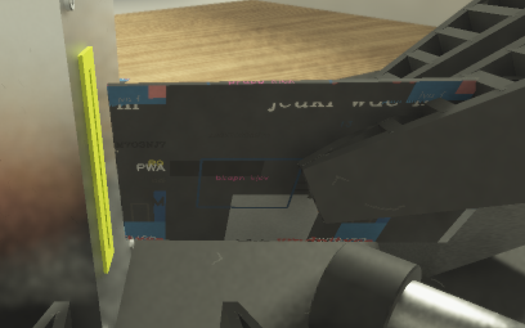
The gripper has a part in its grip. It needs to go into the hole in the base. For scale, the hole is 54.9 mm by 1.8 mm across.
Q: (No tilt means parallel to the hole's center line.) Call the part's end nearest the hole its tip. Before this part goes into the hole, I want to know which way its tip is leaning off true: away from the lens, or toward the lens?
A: Toward the lens
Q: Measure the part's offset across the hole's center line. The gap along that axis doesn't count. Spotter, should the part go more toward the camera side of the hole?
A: No
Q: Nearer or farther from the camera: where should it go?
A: farther
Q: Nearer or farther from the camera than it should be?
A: nearer
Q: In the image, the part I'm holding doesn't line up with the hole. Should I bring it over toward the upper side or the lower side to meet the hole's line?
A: upper
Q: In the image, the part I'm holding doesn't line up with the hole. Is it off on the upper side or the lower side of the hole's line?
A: lower
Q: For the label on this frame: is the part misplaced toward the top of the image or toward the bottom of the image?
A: Bottom
